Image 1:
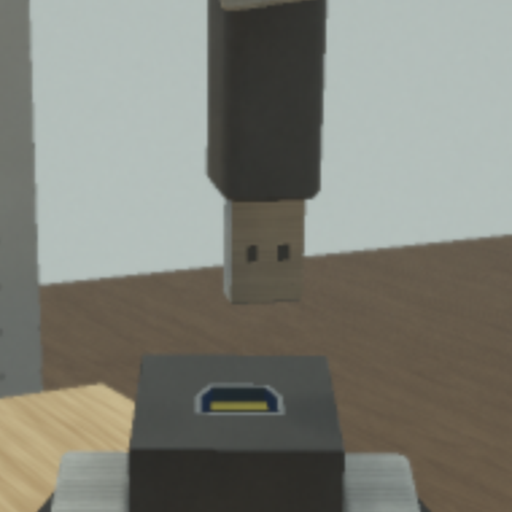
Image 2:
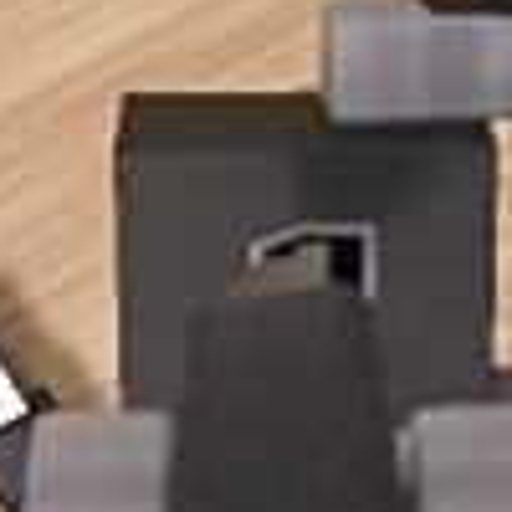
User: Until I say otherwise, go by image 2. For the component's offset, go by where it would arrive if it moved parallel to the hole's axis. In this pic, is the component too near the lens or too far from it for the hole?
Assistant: Too near

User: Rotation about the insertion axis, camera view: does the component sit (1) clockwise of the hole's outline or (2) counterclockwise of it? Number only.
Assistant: 2

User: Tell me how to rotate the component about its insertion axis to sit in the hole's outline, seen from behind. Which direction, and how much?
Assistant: Clockwise, 10.8 degrees

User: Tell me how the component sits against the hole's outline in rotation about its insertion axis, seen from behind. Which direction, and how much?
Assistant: Counterclockwise, 10.8 degrees

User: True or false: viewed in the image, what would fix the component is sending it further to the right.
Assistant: True

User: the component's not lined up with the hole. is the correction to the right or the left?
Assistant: to the right

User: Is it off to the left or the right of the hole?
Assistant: left
